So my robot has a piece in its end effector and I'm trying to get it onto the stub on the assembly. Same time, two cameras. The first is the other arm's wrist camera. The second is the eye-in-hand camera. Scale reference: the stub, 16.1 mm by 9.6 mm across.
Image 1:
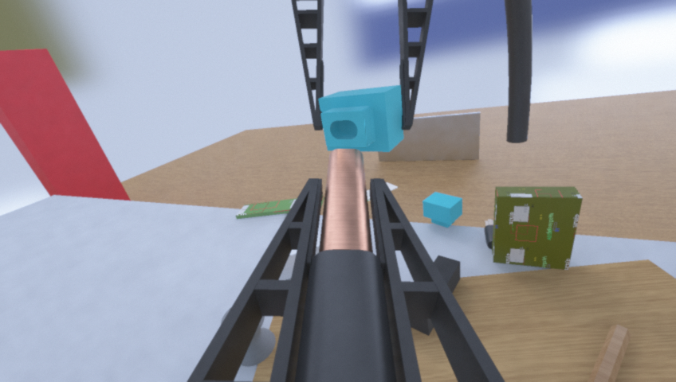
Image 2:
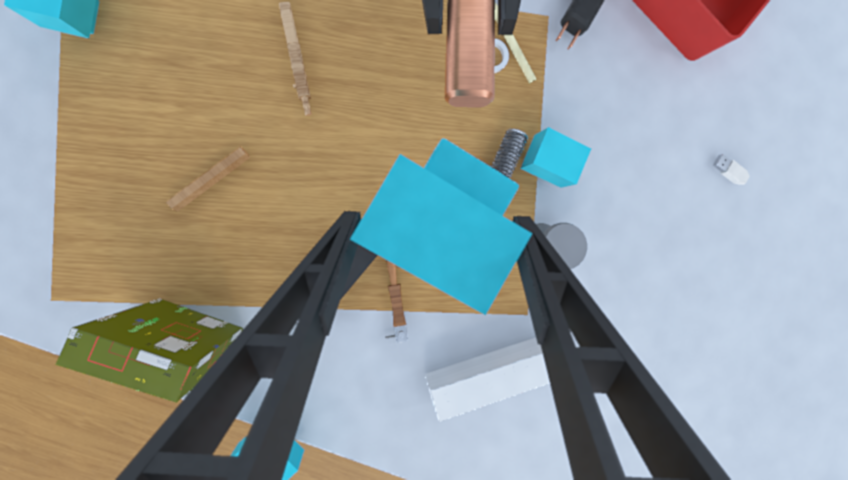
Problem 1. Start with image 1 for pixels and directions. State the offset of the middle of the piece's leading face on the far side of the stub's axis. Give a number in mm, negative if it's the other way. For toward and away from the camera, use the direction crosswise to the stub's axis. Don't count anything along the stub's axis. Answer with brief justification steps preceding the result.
Image 1: leading end at x=343, y=130, stub at x=346, y=156
Image 2: leading end at x=473, y=167, stub at x=469, y=101
Let g be the gap along the axis, d the offset away from image 1's camera, and s the offset to the right in image 1
s ≈ -1.5 mm
In image 1 it looks 14.1 mm out along the axis: 0.47 g - 0.88 d - 0.01 s = 14.1
In image 2 it looks 18.6 mm out along the axis: 0.87 g + 0.49 d - 0.04 s = 18.6
Solving: g = 23.3 mm, d = -3.6 mm
Answer: -3.6
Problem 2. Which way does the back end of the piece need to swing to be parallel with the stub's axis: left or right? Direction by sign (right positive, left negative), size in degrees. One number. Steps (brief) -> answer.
Leading end at x=343, y=130
30 mm back along its center line: x=366, y=116
If it were straight, that would be at x=343, y=111
The difference has a component of 23.0 px right
At about 1.63 px/mm, that's 23.0 / 1.63 = 14.1 mm
Its back end leans asin(14.1 / 30) = 28° that way, so its leading end points left
Answer: -28
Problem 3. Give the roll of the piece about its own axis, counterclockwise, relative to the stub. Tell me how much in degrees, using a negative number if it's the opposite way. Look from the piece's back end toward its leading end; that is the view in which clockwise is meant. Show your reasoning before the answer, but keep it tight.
Across its leading end, its midline runs from x=340, y=111 to x=346, y=147
Matched to the stub, that would run from x=343, y=111 to x=343, y=147
So it's rolled about 11° clockwise
Answer: -11
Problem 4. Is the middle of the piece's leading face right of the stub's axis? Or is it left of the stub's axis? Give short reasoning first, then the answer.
Leading end at x=343, y=130, stub at x=346, y=156
Gap along the axis ≈ 23.3 mm
Pushed straight on, it lands at x=342, y=149
Its miss has a component of 3.2 px left
Scale that way ≈ 2.14 px/mm
Offset = 3.2 / 2.14 = 1.5 mm
Answer: left
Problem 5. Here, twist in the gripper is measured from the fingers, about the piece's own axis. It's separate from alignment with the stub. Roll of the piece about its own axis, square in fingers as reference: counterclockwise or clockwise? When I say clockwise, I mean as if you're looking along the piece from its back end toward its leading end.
clockwise
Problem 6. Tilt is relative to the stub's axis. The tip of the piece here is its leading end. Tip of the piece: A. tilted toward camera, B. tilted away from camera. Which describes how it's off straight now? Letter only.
A
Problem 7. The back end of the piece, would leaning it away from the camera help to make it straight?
No
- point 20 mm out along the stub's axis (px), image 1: x=346, y=138
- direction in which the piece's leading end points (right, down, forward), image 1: [-0.49, 0.43, -0.75]
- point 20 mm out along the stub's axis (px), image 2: x=468, y=161
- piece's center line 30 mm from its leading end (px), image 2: x=424, y=252
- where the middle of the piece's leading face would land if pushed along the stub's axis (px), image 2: x=475, y=95
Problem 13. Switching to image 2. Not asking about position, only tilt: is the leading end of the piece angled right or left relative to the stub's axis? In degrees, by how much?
right, 28°
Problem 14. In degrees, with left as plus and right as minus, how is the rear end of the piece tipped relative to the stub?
+28°
